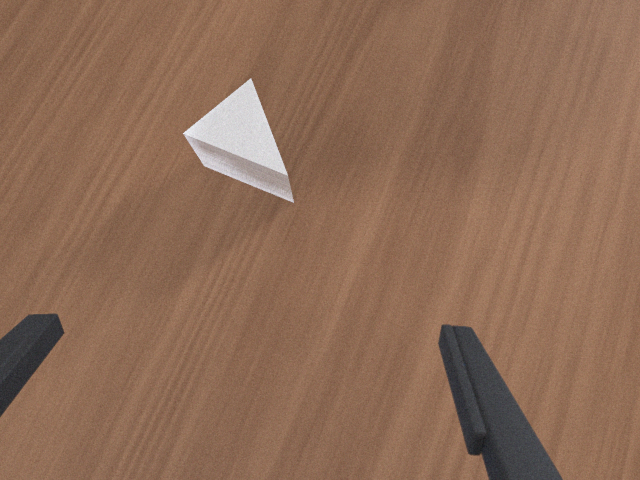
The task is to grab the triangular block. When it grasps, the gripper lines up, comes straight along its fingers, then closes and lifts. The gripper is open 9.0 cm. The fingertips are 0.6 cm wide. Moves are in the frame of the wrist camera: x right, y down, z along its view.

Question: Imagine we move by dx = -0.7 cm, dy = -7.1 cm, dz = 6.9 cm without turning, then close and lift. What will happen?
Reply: It slips out of the fingers as they lift.
